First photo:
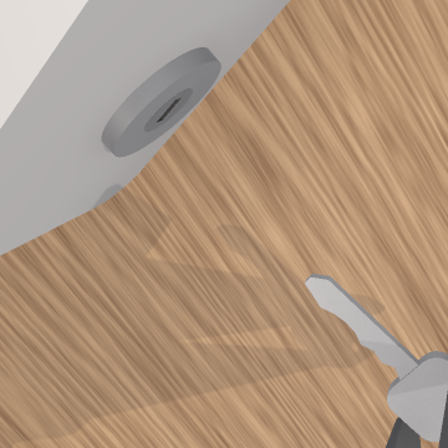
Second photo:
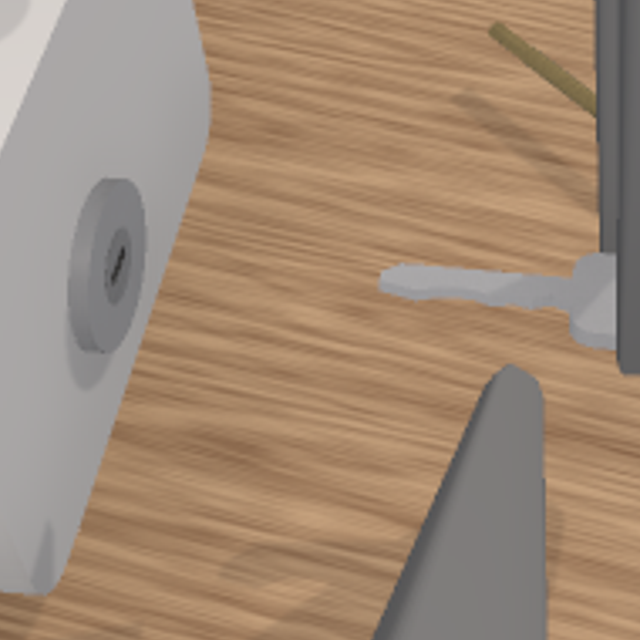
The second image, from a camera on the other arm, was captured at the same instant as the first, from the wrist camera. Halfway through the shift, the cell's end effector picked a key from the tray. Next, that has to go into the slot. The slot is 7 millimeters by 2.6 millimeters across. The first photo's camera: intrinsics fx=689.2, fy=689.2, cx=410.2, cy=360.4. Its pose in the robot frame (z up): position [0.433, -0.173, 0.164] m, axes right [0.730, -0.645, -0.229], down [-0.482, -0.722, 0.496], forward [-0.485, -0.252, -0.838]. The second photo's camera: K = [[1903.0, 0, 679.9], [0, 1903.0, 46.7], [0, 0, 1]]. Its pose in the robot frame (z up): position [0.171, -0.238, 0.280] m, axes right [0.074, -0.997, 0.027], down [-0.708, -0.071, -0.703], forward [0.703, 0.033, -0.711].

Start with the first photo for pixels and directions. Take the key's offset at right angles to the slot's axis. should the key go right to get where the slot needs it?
yes

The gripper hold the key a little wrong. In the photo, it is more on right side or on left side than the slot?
Left side

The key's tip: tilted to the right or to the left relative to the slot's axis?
left

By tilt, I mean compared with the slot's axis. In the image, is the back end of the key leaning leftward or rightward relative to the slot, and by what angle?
Rightward, 5°

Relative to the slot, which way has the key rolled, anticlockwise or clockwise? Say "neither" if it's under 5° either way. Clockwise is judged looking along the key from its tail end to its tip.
clockwise

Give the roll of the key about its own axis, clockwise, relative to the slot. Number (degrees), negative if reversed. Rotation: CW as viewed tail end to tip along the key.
9

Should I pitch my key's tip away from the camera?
Yes.

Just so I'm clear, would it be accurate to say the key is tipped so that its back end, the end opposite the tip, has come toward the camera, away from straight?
No

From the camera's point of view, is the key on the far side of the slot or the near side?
The near side

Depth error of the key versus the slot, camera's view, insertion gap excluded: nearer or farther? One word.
nearer
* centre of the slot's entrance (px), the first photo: (168, 110)
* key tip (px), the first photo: (308, 278)
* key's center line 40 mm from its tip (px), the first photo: (436, 398)
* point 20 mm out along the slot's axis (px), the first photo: (239, 188)
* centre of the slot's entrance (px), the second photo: (118, 265)
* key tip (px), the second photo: (379, 281)
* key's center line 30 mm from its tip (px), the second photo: (567, 297)
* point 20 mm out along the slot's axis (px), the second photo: (240, 275)
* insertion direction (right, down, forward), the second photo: [-1.00, -0.07, 0.03]
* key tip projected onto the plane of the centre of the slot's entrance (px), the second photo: (114, 261)
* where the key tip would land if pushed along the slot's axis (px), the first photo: (160, 114)
